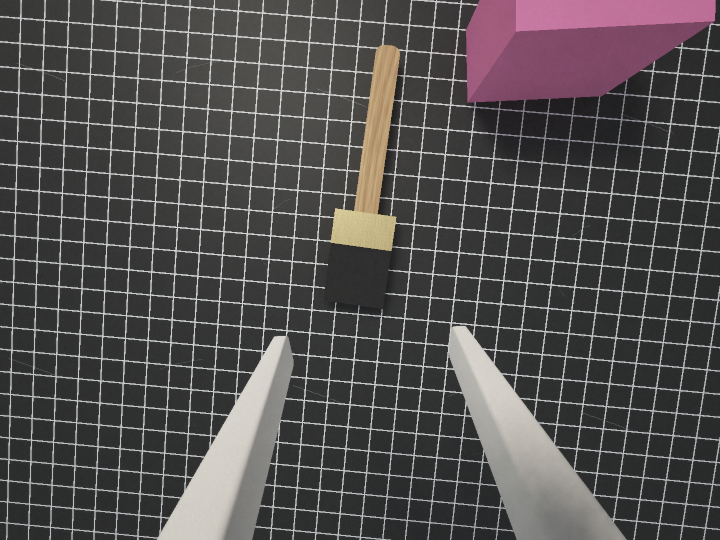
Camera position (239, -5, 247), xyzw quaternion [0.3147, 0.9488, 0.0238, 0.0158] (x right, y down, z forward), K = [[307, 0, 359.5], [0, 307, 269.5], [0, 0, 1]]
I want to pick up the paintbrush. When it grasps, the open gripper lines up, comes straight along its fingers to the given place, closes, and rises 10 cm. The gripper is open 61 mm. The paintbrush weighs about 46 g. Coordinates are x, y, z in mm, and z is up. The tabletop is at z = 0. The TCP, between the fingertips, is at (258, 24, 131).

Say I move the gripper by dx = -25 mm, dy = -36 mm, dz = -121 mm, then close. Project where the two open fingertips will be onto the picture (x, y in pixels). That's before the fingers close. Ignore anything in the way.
(325, 244) and (405, 239)

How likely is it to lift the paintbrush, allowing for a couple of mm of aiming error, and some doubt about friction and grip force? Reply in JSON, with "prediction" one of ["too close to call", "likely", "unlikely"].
{"prediction": "too close to call"}

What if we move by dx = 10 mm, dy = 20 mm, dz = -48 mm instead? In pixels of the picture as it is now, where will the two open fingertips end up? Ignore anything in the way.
(319, 360) and (432, 354)

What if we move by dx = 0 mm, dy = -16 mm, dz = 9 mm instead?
(258, 321) and (430, 311)

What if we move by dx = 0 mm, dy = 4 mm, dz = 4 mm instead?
(294, 360) and (459, 351)

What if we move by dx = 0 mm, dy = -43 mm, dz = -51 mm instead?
(265, 257) and (377, 250)

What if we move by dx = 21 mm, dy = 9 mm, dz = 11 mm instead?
(252, 412) and (425, 403)

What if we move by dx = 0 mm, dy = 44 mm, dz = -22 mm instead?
(360, 409) and (493, 403)

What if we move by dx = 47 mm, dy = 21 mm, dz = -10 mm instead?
(239, 444) and (381, 437)
